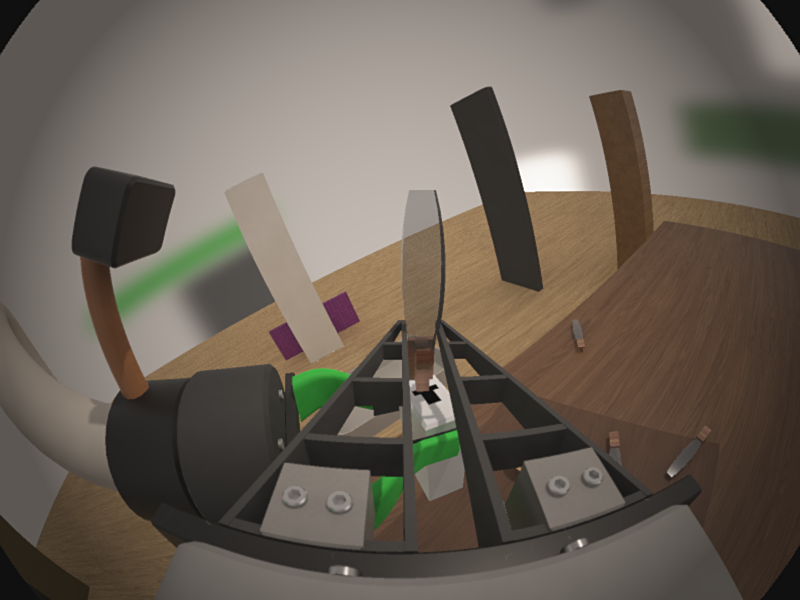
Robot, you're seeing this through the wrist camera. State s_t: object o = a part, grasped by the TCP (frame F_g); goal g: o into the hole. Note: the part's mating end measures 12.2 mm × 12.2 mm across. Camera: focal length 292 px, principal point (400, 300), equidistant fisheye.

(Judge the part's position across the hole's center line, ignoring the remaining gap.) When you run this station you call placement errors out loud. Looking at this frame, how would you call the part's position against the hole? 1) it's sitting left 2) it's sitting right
1
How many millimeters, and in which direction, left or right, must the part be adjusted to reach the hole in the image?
3.6 mm, right
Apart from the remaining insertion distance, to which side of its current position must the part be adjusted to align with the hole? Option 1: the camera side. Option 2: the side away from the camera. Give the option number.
1
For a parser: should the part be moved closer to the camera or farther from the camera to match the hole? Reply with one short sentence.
It should be moved closer to the camera.
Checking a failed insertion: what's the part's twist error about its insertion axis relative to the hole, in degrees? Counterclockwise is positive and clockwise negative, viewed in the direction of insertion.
-17.0°
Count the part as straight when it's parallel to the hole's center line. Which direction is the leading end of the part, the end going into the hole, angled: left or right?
left
